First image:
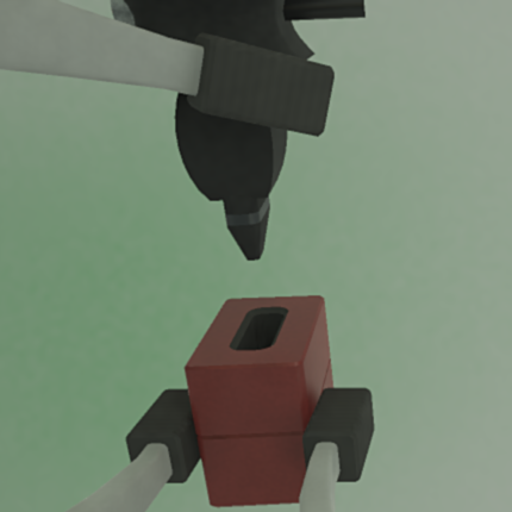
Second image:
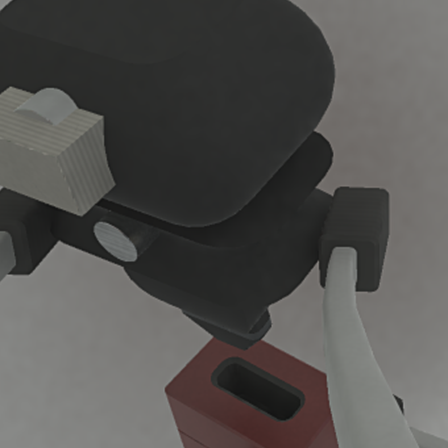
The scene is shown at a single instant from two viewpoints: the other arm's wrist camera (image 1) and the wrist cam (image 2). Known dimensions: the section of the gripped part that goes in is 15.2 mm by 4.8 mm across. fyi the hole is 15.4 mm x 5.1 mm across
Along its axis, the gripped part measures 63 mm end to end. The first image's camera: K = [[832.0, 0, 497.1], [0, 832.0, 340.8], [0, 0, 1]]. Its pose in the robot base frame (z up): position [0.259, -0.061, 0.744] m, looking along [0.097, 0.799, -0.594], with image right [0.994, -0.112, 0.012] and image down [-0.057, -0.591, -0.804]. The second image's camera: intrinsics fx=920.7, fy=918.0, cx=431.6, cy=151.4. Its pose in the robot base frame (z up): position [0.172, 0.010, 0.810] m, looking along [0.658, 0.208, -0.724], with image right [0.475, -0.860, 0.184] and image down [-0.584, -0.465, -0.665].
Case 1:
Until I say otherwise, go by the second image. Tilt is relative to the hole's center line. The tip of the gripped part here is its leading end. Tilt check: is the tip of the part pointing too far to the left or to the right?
right
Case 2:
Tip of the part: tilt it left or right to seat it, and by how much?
Left by 3°
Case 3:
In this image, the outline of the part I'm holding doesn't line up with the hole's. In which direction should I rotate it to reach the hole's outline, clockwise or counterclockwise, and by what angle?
Clockwise, 4°.
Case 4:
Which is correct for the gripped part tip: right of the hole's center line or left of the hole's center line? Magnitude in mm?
2.0 mm left
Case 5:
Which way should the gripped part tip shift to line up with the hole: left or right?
Right
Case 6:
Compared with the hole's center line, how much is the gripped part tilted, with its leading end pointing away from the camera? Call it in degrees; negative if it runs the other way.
-1
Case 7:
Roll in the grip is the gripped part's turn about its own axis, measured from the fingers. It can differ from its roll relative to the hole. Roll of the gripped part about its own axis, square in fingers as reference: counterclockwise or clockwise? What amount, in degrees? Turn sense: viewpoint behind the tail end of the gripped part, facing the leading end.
23 degrees clockwise
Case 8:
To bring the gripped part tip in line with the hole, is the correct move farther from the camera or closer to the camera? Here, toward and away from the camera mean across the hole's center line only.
Closer
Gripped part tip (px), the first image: (255, 255)
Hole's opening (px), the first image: (260, 327)
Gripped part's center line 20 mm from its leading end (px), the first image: (235, 121)
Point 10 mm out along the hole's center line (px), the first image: (251, 266)
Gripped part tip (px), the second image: (233, 340)
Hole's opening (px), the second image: (257, 388)
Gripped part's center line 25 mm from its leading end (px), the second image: (199, 231)
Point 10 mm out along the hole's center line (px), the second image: (249, 351)
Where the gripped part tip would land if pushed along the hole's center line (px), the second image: (243, 379)
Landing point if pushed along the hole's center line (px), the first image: (264, 319)
